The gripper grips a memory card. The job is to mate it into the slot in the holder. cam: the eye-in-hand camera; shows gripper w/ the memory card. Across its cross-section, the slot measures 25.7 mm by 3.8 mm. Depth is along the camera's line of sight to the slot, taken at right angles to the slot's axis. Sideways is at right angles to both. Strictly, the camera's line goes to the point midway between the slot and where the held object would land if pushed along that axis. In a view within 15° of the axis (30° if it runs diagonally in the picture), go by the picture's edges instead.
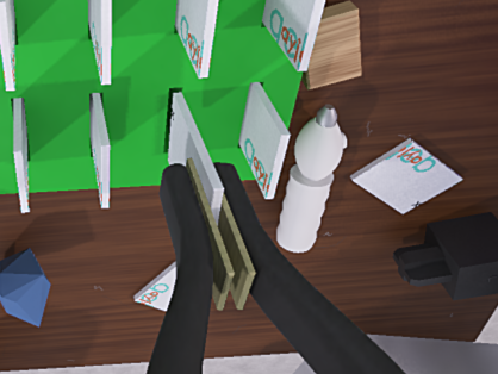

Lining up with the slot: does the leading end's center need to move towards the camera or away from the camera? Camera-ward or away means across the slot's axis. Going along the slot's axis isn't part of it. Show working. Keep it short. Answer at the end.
Leading end at (174, 127), slot at (172, 121)
Gap along the axis ≈ 8.8 mm
Pushed straight in, it lands at (166, 105)
Its miss has a component of 17.6 px towards the camera
Scale that way ≈ 2.54 px/mm
Offset = 17.6 / 2.54 = 6.9 mm
Answer: Away

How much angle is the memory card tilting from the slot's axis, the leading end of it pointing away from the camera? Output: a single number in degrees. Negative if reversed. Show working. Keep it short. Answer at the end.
If it were straight, the memory card would be seen about 47° from end-on
It's seen about 45° from end-on
Its tail end leans 47 - 45 = 2° towards the camera, so its leading end points away from the camera
Answer: +2

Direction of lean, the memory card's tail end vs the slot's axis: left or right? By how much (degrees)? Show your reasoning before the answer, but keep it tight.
Leading end at (174, 127)
10 mm back along its center line: (184, 154)
If it were straight, that would be at (184, 155)
The difference has a component of 1.0 px right
At about 4.04 px/mm, that's 1.0 / 4.04 = 0.2 mm
Its tail end leans asin(0.2 / 10) = 1° that way, so its leading end points left
Answer: Right, 1°
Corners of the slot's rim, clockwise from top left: (169, 88), (182, 87), (175, 152), (163, 153)
